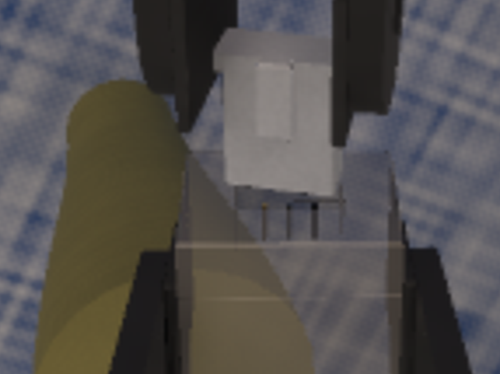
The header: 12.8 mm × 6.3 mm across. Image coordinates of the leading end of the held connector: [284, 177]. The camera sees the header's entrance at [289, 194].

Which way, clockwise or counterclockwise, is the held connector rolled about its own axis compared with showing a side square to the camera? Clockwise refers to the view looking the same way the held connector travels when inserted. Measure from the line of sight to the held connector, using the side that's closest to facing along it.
clockwise
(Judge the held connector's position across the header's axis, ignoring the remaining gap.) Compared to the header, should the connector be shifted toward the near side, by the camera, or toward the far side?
Toward the far side, 10.1 mm.
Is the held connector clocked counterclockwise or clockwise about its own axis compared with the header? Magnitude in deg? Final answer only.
clockwise, 13°
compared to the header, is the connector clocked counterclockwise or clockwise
clockwise
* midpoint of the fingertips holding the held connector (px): [280, 86]
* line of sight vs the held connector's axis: 56°
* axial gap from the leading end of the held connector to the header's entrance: 9.2 mm
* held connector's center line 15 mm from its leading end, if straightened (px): [283, 56]
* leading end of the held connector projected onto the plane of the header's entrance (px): [284, 246]
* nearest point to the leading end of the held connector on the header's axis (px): [289, 128]
